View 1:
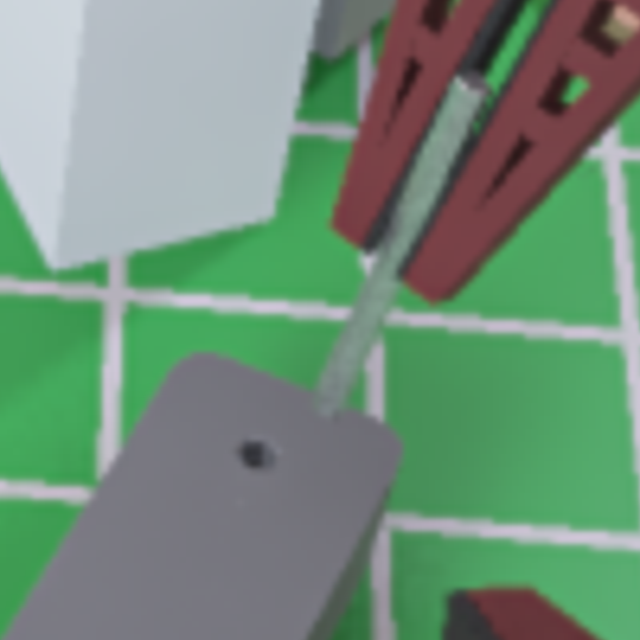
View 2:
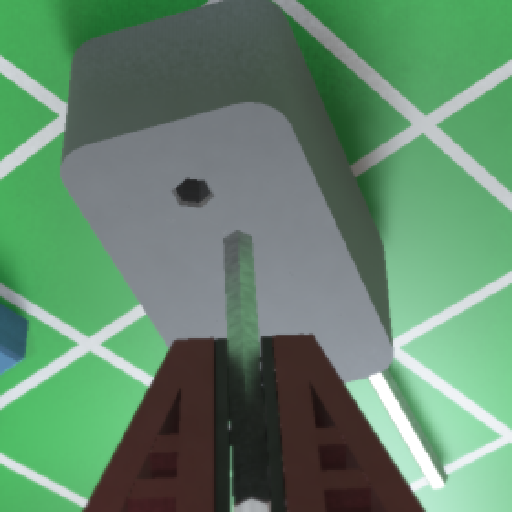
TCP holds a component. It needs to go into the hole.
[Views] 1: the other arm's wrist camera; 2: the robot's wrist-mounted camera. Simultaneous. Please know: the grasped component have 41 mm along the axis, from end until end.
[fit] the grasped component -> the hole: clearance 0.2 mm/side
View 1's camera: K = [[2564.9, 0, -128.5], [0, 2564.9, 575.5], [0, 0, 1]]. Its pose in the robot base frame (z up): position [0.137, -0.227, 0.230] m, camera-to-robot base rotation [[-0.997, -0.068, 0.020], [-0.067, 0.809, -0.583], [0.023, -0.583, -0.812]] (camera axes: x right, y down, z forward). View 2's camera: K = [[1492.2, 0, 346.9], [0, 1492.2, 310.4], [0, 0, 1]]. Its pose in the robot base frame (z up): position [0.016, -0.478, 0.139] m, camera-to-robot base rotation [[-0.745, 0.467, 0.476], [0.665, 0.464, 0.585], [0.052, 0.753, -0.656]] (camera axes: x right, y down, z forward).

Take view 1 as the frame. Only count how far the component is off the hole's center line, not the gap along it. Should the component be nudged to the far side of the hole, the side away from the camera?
Yes
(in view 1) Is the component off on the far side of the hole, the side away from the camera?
No
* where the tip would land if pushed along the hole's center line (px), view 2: (237, 177)
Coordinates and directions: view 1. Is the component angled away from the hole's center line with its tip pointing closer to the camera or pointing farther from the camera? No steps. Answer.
closer
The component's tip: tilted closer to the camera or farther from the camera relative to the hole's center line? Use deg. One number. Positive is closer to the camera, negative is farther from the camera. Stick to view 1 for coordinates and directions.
9.9
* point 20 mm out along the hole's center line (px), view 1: (287, 327)
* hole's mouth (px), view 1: (258, 452)
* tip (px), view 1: (325, 407)
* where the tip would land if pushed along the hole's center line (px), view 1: (309, 469)
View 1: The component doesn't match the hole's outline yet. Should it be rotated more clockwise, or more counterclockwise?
It should be rotated more counterclockwise.
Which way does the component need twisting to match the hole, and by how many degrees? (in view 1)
Counterclockwise, 17.3°
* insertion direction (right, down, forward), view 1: [-0.02, 0.58, 0.81]
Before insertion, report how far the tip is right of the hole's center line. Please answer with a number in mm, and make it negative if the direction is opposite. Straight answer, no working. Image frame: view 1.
6
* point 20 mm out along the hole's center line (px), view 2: (189, 328)
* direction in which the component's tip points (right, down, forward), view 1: [-0.20, 0.67, 0.72]
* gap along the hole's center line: 10 mm
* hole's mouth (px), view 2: (193, 193)
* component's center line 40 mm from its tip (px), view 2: (251, 502)
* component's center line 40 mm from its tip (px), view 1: (470, 91)
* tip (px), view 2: (238, 243)
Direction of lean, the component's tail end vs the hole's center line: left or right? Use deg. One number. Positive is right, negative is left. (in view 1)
7.9
